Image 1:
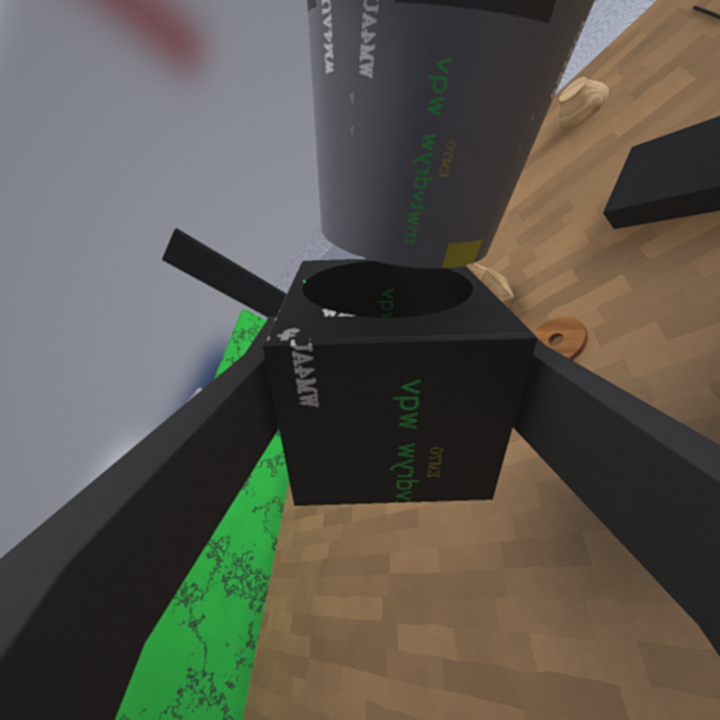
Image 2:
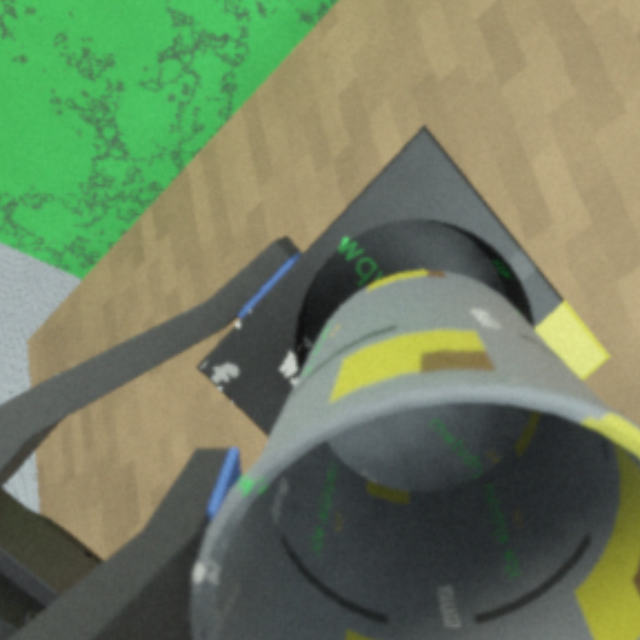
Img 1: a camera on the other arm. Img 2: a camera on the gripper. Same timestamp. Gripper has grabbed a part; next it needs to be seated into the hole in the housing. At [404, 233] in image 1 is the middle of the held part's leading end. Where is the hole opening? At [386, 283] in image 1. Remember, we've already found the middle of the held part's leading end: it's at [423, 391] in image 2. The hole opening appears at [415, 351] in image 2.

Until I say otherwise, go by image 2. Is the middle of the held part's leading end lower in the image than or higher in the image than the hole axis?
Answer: lower

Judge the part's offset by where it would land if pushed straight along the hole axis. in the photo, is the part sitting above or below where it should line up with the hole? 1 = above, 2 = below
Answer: 2

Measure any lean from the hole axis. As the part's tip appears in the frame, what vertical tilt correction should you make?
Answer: Tip tilted down

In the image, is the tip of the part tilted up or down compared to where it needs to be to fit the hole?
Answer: up

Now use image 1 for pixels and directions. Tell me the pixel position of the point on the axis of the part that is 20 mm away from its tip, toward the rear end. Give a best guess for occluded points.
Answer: [418, 151]

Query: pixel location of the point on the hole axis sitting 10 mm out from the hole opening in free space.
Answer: [386, 250]

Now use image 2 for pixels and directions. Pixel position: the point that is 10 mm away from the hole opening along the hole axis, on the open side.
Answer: [418, 359]

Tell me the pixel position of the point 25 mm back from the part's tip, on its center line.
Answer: [431, 445]

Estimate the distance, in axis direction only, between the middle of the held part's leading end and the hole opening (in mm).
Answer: 15.4

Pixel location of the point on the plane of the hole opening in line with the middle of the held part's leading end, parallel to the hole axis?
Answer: [418, 377]

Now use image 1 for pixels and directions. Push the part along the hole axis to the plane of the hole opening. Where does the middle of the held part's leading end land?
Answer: [402, 286]

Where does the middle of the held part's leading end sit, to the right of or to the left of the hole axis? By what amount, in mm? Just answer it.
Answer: 4.9 mm right

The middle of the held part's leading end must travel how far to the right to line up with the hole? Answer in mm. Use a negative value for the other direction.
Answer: -4.9
